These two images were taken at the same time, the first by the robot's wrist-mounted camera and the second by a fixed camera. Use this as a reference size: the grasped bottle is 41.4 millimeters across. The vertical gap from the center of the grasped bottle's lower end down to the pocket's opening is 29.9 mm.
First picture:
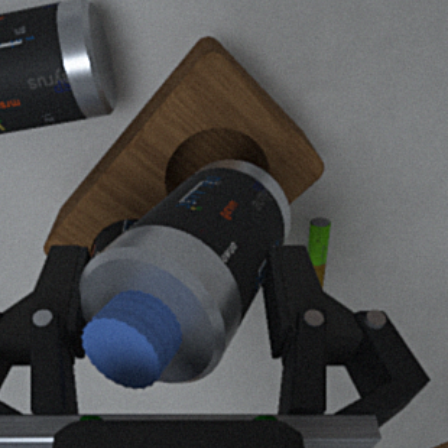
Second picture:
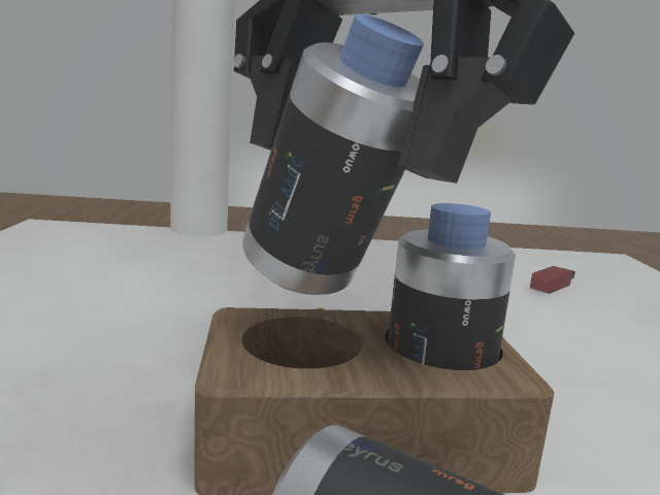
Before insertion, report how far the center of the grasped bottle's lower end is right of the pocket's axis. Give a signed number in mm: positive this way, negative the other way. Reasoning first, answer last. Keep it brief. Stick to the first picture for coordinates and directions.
Leading end at [235, 214], pocket at [217, 180]
Gap along the axis ≈ 29.9 mm
Pushed straight in, it lands at [228, 180]
Its miss has a component of 10.8 px right
Scale that way ≈ 2.42 px/mm
Offset = 10.8 / 2.42 = 4.5 mm
So: 4.5
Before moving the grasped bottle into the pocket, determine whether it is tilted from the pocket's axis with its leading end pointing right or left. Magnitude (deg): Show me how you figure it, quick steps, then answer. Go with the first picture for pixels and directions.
Leading end at [235, 214]
50 mm back along its center line: [178, 283]
If it were straight, that would be at [252, 299]
The difference has a component of 69.6 px left
At about 3.56 px/mm, that's 69.6 / 3.56 = 19.6 mm
Its back end leans asin(19.6 / 50) = 23° that way, so its leading end points right
So: 23° right
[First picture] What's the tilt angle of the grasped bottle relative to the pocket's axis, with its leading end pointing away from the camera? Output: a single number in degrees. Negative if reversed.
9
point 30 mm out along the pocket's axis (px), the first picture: [222, 214]
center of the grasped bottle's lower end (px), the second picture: [297, 258]
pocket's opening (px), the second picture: [302, 340]
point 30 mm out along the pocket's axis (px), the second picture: [307, 261]
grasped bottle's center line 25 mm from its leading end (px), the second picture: [320, 201]
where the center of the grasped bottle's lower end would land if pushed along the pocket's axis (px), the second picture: [293, 336]
